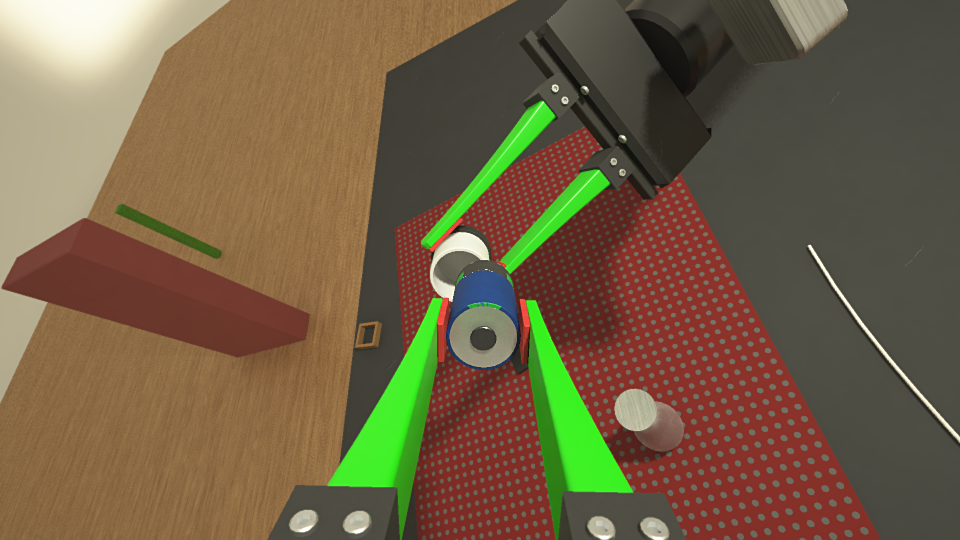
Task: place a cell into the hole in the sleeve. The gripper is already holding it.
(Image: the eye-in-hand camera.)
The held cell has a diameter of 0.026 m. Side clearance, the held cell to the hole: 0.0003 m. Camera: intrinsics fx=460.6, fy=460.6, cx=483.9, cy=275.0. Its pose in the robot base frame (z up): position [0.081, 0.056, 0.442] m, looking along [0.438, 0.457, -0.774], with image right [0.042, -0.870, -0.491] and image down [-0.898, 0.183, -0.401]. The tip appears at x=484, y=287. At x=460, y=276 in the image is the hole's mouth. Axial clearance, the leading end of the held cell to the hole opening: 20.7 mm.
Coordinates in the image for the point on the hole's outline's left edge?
x=433, y=275

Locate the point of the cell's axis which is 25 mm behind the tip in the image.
x=483, y=309

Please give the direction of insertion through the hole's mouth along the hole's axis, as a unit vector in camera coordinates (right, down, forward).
[-0.02, -0.38, 0.92]

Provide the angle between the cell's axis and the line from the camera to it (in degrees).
20.3

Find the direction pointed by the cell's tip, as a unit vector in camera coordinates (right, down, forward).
[0.01, -0.32, 0.95]

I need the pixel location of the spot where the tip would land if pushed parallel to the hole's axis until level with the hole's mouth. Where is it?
x=483, y=270

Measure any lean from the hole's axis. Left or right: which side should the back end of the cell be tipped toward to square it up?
Right

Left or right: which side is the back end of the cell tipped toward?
Left

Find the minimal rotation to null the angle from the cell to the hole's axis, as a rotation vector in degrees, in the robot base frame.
[1, -4, -1]

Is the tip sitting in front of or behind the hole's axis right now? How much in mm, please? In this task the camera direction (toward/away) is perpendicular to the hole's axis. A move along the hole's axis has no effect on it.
3.5 mm in front

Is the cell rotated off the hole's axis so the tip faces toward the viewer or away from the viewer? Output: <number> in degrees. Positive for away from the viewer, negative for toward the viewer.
3.7

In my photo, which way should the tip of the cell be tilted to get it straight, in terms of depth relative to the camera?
Toward the camera

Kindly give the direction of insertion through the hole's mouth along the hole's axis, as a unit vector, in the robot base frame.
[0.75, 0.37, -0.55]
